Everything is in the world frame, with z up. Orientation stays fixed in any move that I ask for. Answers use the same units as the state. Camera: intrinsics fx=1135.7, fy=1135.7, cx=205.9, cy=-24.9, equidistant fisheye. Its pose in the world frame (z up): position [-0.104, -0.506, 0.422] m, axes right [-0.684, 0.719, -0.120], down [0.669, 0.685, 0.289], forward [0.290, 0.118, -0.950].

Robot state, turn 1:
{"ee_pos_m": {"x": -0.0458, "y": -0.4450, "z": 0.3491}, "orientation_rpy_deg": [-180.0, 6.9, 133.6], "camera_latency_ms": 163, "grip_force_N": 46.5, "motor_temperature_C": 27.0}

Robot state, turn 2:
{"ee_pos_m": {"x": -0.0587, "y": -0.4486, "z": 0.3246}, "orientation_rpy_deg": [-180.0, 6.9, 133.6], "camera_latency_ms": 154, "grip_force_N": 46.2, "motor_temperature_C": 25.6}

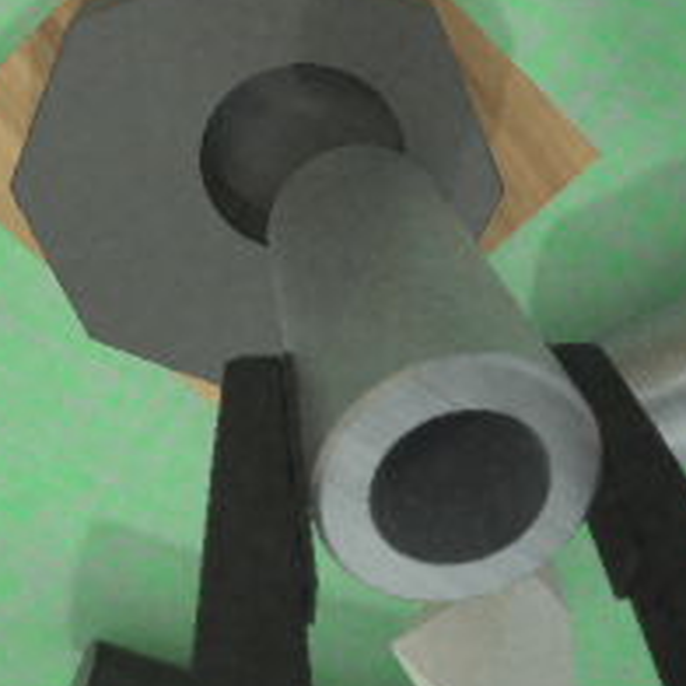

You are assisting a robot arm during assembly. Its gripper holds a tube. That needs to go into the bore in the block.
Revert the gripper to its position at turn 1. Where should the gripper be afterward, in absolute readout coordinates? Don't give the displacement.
{"x": -0.0458, "y": -0.4450, "z": 0.3491}
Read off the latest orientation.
[-180.0, 6.9, 133.6]
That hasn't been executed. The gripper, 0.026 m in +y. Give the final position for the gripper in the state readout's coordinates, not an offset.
{"x": -0.0587, "y": -0.4226, "z": 0.3246}
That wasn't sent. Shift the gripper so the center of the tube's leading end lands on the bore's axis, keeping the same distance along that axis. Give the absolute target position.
{"x": -0.0602, "y": -0.4614, "z": 0.3245}
